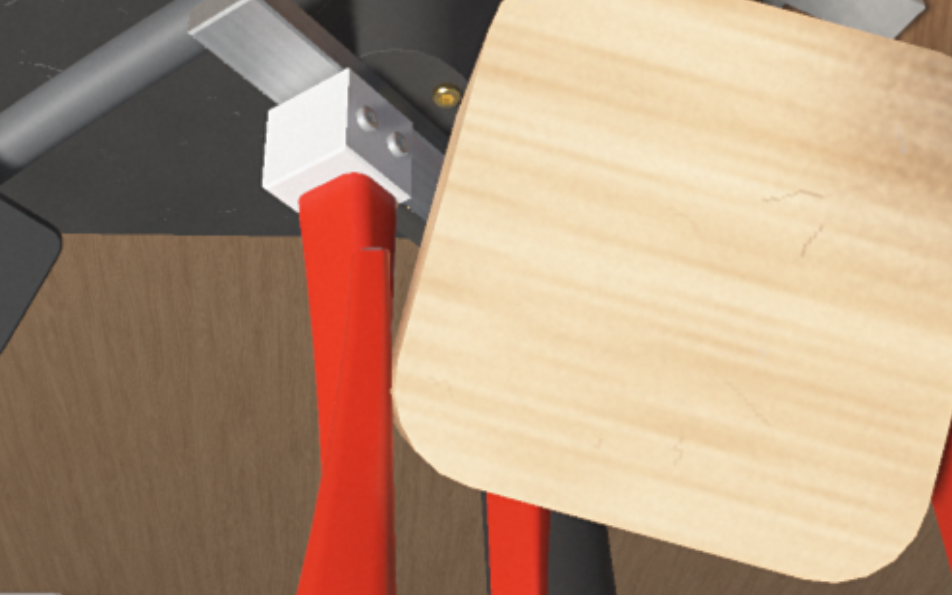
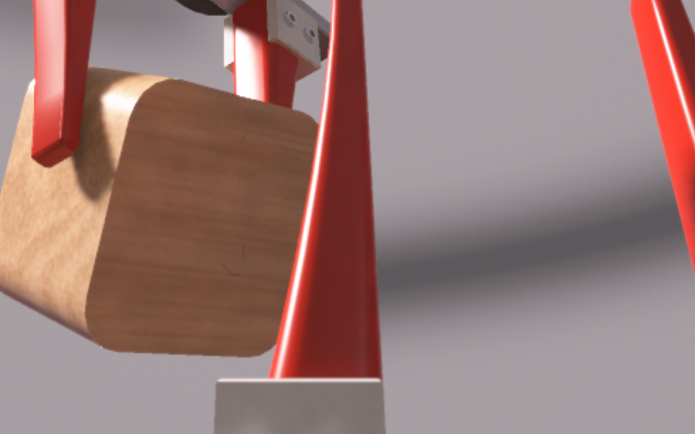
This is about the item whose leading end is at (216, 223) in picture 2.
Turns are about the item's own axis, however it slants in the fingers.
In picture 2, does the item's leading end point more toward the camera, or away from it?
toward
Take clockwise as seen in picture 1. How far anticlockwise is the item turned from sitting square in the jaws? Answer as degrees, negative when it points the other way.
-15.4
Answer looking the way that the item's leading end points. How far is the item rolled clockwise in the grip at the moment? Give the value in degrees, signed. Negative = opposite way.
15.4
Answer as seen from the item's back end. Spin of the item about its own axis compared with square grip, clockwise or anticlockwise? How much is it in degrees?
clockwise, 15.4°
